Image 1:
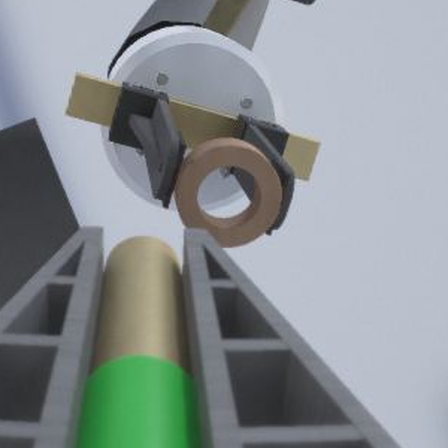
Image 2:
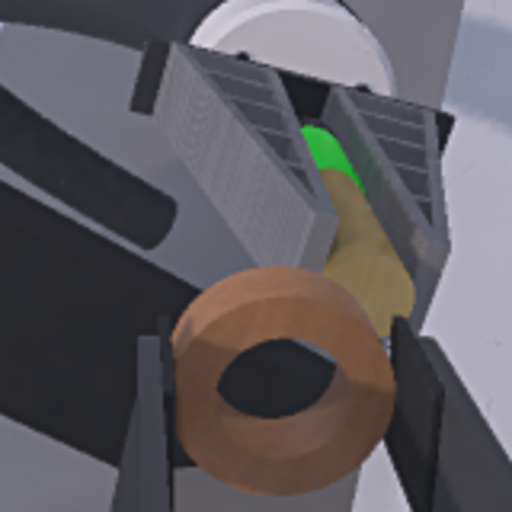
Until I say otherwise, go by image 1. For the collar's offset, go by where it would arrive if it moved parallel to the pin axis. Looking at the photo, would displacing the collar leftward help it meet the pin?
Yes
